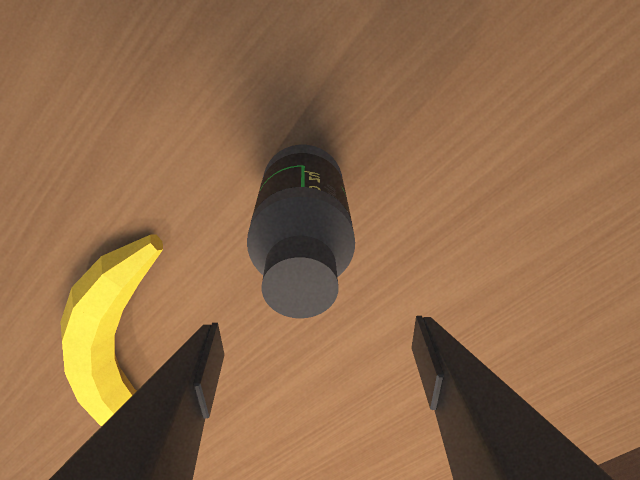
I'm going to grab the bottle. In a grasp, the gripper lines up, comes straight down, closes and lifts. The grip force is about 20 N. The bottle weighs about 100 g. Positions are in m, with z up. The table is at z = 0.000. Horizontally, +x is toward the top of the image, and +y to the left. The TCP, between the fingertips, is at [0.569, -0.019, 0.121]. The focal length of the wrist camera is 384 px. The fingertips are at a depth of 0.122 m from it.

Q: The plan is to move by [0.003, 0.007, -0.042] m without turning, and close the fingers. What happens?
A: It's held firmly, and lifts cleanly.

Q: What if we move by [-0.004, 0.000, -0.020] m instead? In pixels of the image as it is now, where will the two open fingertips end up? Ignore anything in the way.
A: [233, 307] and [399, 301]

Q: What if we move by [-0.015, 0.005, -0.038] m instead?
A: [232, 298] and [376, 293]
